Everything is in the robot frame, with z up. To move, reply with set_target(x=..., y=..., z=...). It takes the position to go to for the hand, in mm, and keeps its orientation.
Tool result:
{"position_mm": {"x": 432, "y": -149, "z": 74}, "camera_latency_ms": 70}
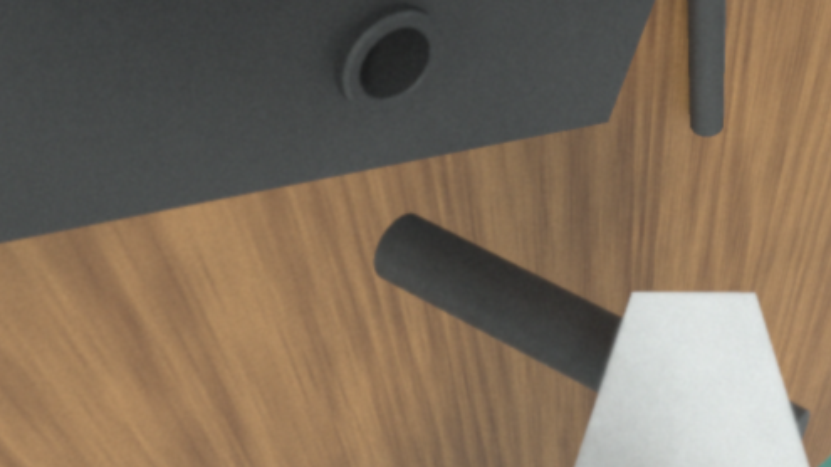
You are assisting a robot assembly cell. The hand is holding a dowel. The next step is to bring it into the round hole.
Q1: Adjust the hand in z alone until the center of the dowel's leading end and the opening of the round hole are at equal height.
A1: set_target(x=432, y=-149, z=62)
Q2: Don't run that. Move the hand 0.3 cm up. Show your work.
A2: Now at {"x": 432, "y": -149, "z": 74}
Move by {"x": 0, "y": 0, "z": 3}
x: 432 + 0 = 432
y: -149 + 0 = -149
z: 74 + 3 = 77
Final answer: set_target(x=432, y=-149, z=77)
